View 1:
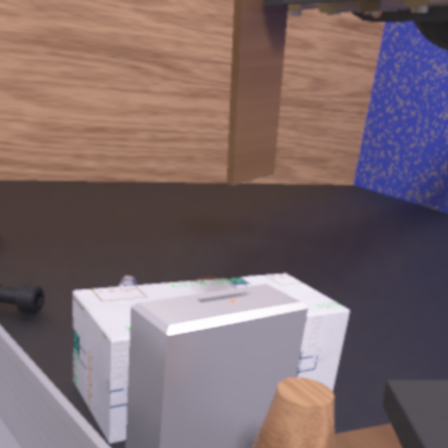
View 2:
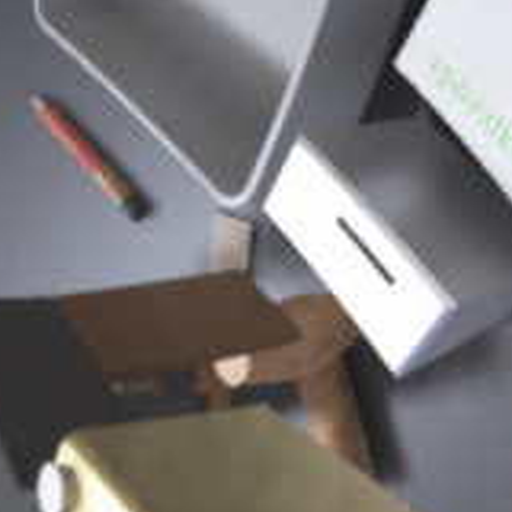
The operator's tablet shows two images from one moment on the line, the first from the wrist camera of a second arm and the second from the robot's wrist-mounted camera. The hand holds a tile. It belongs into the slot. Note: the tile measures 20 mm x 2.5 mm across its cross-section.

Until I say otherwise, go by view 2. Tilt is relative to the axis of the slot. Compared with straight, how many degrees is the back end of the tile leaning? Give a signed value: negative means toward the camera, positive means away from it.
+6°

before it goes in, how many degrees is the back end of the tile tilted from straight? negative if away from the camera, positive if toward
-6°

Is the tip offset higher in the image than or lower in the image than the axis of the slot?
lower

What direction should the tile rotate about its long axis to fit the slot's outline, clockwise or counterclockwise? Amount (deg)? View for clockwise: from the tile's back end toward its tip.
14° clockwise

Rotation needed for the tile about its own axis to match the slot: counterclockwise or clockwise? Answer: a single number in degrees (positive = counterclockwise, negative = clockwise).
-14

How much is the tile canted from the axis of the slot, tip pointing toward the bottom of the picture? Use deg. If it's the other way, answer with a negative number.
+4

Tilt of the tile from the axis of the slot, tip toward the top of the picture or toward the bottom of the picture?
down

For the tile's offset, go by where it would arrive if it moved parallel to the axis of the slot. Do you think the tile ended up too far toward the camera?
Yes

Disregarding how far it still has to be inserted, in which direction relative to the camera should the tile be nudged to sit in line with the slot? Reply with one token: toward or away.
away

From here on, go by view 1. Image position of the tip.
(251, 178)

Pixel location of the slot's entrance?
(225, 296)

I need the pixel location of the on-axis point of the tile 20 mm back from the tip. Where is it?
(255, 107)

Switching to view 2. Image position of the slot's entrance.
(365, 250)

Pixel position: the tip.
(268, 303)

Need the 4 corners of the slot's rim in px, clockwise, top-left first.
(339, 211), (398, 280), (390, 290), (333, 222)

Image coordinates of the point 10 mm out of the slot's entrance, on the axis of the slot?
(339, 258)

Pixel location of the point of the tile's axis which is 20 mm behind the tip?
(180, 320)

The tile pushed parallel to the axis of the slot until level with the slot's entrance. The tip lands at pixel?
(378, 266)

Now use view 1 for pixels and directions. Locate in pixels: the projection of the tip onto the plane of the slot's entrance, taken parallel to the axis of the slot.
(237, 295)
